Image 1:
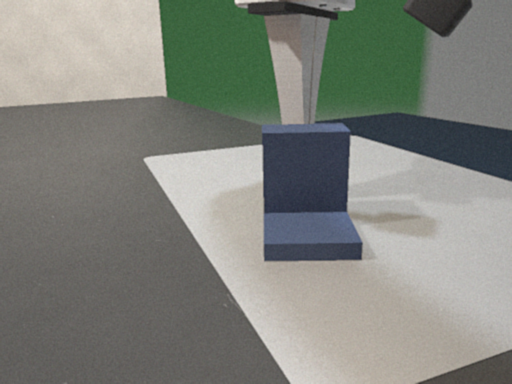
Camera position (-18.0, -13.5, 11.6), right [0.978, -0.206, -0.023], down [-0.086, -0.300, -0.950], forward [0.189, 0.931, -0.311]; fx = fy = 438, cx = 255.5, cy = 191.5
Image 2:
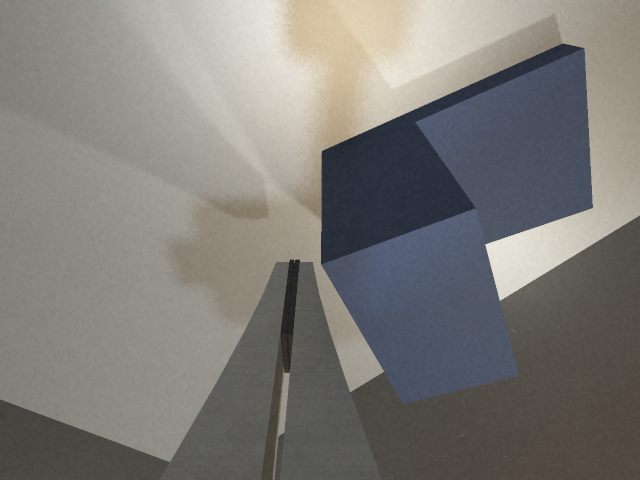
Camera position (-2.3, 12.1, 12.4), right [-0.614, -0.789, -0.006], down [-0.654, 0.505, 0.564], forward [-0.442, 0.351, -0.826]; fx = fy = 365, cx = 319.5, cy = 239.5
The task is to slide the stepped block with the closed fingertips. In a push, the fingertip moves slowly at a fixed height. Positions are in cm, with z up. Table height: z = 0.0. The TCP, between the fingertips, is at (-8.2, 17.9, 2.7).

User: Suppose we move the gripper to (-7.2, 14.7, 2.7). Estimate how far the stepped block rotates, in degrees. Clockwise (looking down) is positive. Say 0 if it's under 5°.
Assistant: 26
